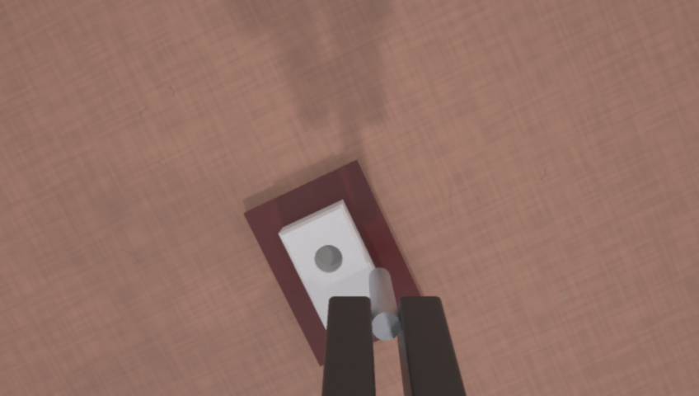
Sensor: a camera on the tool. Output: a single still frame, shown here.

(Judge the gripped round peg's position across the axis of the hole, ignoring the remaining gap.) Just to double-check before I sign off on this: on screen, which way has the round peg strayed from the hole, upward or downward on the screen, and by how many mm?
Downward, 6 mm
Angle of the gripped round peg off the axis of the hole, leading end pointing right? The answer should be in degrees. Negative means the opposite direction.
1
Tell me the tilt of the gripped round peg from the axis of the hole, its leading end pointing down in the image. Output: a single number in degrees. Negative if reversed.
0
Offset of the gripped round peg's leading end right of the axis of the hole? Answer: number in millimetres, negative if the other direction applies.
20
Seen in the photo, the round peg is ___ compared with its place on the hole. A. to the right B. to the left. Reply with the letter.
A
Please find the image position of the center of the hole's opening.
[328, 258]
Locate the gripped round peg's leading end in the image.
[379, 278]
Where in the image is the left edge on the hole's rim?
[314, 258]
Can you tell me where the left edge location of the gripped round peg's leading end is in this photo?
[368, 278]
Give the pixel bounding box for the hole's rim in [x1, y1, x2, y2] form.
[314, 245, 342, 272]
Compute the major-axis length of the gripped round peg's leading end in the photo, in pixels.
22
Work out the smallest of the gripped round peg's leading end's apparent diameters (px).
21
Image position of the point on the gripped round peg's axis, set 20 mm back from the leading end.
[381, 294]
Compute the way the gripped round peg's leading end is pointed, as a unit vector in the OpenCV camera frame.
[0.01, -0.12, 0.99]
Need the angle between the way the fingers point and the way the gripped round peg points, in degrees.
17
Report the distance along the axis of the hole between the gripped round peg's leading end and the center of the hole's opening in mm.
Unclear when looking along the axis: roughly 0 to 12 mm. A look from the side would help.
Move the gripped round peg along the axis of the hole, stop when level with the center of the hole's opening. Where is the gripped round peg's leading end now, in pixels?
[378, 273]
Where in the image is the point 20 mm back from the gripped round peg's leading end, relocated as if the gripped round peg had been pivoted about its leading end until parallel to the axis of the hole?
[382, 294]
